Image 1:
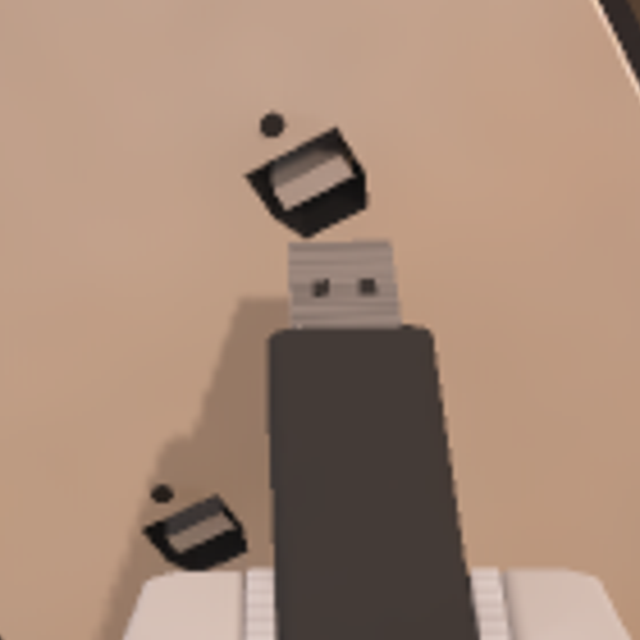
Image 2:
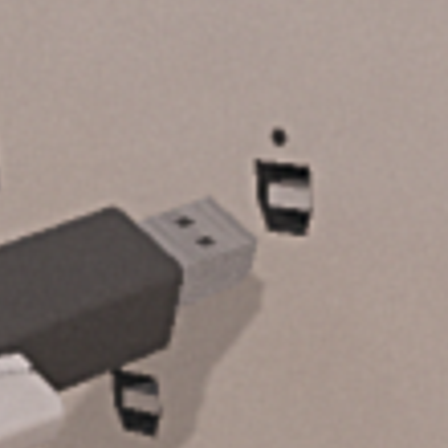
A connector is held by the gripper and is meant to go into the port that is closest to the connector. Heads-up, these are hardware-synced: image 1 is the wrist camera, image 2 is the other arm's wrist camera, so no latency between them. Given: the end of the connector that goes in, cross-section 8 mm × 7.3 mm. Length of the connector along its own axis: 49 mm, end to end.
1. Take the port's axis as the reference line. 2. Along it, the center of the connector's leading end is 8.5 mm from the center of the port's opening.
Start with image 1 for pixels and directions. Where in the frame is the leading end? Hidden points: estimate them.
(338, 275)
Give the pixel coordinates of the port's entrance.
(313, 187)
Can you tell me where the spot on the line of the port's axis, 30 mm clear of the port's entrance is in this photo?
(334, 407)
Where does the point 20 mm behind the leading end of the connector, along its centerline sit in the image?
(355, 458)
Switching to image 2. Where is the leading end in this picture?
(230, 243)
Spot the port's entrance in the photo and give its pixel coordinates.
(284, 198)
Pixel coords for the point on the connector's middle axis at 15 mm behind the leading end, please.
(121, 284)
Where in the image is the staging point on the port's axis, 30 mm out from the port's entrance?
(73, 245)
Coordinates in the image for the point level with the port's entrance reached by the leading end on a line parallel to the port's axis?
(285, 229)
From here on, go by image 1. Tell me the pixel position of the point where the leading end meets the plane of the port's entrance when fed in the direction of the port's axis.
(332, 219)
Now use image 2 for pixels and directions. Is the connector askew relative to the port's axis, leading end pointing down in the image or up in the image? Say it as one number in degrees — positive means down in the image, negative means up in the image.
-6
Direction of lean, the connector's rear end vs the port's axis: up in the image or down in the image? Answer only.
down
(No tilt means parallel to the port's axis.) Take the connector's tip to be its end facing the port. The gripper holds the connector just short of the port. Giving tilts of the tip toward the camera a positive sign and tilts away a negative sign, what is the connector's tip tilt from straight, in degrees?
+6°
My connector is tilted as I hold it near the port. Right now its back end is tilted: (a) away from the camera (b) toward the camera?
a
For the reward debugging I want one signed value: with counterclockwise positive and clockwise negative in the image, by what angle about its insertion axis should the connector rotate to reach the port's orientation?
30°
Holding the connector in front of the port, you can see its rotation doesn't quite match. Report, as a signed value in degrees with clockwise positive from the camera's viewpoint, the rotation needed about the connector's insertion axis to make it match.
-30 degrees
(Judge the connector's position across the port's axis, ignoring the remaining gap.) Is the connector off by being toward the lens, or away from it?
Away from the lens, 1.0 mm.
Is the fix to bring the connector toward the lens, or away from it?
Toward the lens, 1.0 mm.
